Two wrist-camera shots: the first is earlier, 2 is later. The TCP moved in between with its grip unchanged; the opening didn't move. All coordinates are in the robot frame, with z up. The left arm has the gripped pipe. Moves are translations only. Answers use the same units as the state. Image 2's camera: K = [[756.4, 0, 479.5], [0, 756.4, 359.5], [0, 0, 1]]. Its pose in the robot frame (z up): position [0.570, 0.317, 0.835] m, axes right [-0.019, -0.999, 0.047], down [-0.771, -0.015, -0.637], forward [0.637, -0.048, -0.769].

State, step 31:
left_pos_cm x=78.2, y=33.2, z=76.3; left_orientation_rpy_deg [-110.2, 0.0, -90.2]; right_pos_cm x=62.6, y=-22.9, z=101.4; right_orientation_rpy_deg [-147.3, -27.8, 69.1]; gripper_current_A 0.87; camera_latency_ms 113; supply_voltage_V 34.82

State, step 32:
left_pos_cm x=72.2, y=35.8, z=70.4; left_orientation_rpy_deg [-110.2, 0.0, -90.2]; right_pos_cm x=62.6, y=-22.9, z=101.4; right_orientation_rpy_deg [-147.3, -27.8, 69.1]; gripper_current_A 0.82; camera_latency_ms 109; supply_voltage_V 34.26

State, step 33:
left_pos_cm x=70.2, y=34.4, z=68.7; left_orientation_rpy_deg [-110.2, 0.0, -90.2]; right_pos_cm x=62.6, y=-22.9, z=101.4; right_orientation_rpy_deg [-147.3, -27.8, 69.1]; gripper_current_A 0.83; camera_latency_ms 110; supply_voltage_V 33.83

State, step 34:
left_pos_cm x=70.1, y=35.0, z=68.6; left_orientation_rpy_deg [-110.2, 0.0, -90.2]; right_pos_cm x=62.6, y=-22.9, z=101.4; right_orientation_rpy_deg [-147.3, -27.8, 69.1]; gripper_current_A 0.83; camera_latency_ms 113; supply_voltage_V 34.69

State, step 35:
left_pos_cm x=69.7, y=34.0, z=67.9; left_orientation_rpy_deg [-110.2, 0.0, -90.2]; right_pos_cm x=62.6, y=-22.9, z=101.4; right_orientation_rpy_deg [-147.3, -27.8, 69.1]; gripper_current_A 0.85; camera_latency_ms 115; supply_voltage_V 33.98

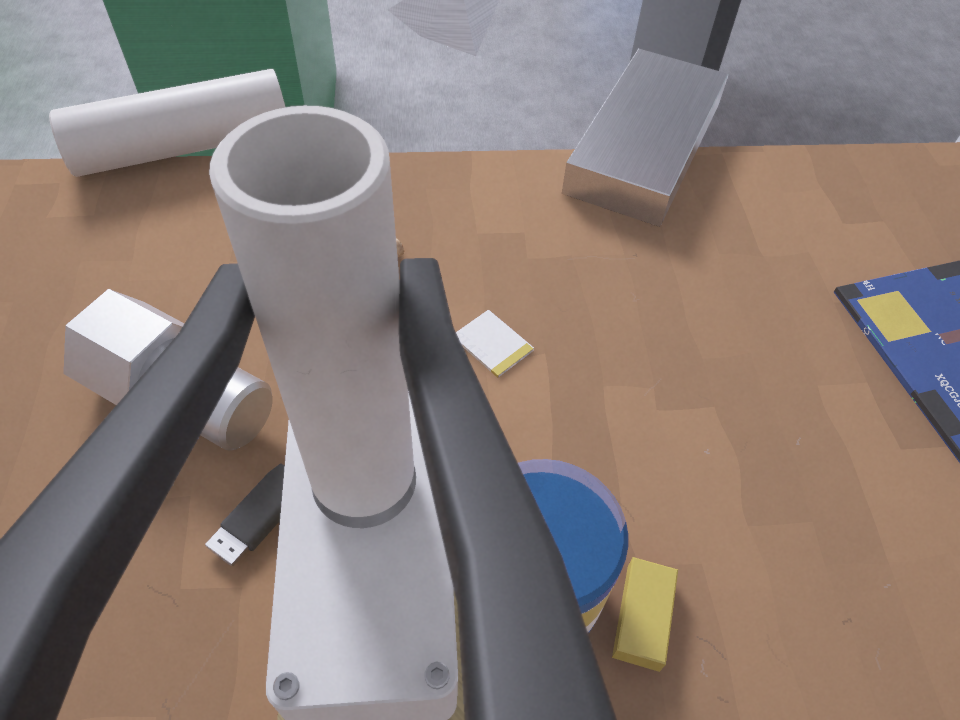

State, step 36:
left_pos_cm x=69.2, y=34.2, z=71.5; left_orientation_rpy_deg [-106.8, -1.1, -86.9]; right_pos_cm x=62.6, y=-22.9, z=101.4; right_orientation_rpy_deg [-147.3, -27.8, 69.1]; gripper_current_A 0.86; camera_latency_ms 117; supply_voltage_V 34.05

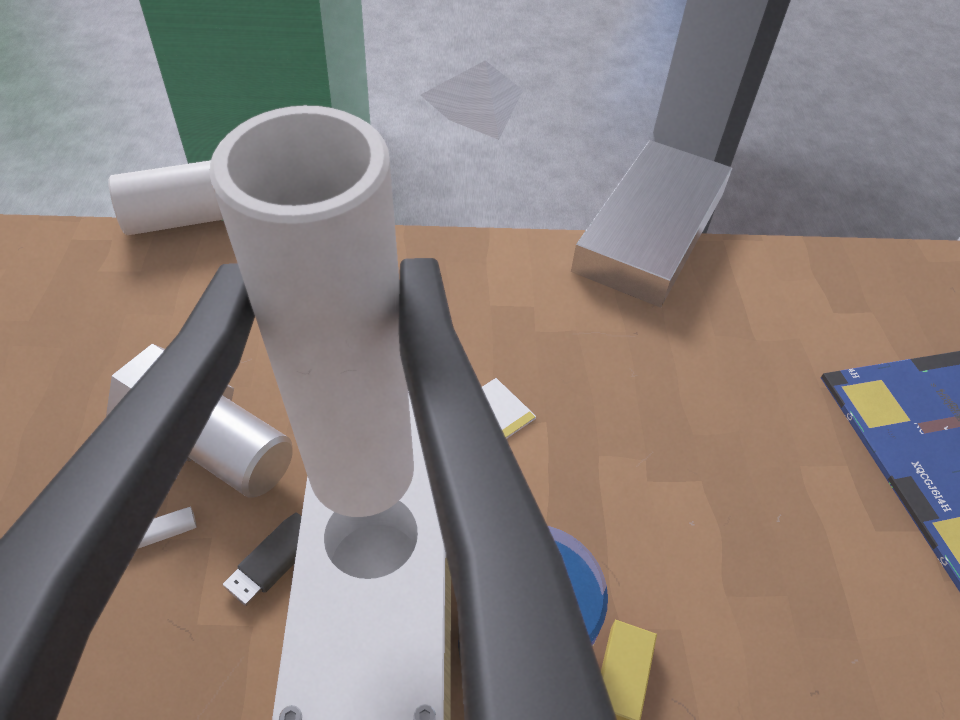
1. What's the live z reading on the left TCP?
71.5 cm

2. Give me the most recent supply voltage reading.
34.05 V

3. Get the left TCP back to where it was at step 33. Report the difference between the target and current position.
x=1.0, y=0.2, z=-2.8
